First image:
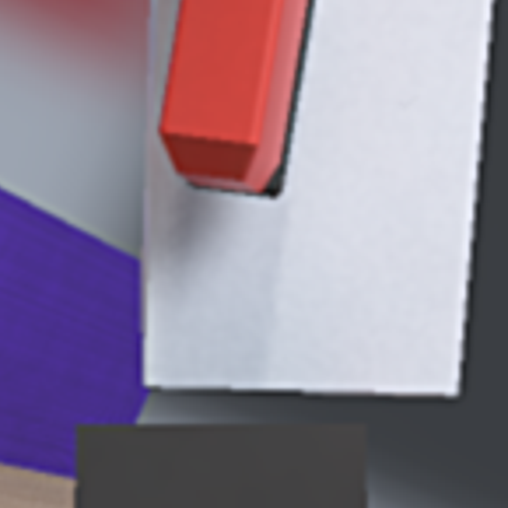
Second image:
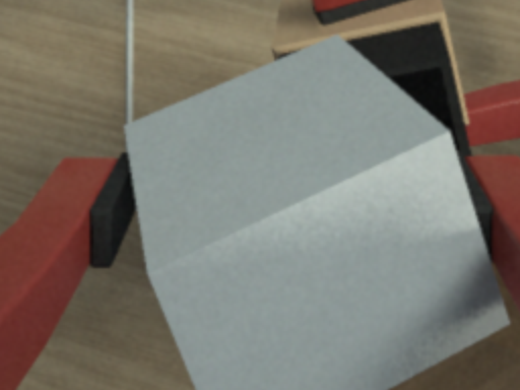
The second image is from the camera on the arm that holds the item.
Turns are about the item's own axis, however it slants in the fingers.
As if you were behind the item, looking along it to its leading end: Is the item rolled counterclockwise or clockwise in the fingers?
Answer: Counterclockwise
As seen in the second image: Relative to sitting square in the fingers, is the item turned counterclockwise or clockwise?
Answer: Counterclockwise
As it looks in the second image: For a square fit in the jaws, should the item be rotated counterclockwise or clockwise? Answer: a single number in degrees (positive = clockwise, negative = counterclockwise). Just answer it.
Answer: 19
